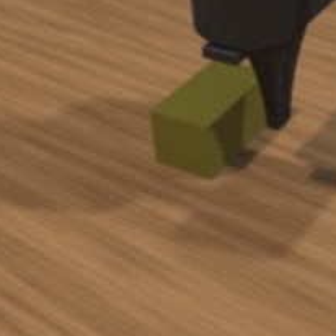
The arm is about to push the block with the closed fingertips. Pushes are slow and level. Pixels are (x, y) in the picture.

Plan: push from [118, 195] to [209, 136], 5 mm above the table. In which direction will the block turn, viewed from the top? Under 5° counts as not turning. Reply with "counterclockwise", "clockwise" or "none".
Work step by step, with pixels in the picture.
In the picture, it goes mostly right.
The center of mass is at [214, 115]. Projected to the push's height, it's at [215, 132].
The push's line passes through the center of mass.
Pushing right, through the center of mass, slides it with almost no turn.
Answer: none
